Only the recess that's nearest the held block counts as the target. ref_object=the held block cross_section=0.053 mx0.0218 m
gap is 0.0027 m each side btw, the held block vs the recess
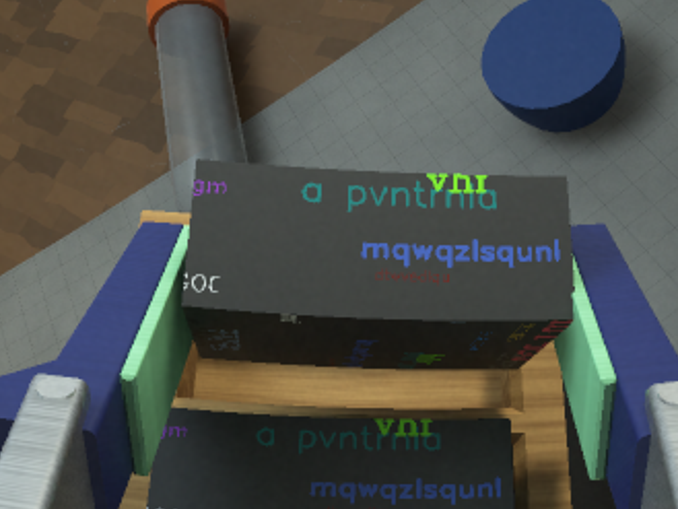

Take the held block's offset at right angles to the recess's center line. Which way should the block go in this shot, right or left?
It should go left.
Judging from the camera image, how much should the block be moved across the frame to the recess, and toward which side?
3 mm toward the left
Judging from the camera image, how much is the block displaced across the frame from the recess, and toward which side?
3 mm toward the right
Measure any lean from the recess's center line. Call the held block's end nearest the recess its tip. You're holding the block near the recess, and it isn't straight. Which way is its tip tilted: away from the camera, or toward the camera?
away
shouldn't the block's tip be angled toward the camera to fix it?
yes
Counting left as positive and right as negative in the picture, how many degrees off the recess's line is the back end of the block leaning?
-5°
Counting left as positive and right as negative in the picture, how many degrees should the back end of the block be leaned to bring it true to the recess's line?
5°
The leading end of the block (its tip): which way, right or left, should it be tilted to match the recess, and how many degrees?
Right, 5°
